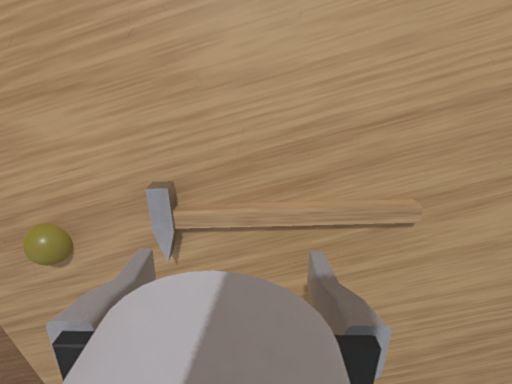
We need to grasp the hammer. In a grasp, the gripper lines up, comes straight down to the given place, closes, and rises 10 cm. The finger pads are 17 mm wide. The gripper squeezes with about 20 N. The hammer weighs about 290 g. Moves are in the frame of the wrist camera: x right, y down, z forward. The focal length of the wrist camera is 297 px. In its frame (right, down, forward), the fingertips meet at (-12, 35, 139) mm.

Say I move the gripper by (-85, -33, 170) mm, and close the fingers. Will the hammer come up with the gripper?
Yes

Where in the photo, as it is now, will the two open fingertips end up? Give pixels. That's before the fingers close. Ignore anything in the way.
(128, 193) and (197, 194)

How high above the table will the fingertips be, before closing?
3 mm

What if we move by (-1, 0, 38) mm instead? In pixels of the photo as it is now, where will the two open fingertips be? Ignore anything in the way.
(174, 249) and (295, 251)

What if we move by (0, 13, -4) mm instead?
(151, 294) and (309, 296)
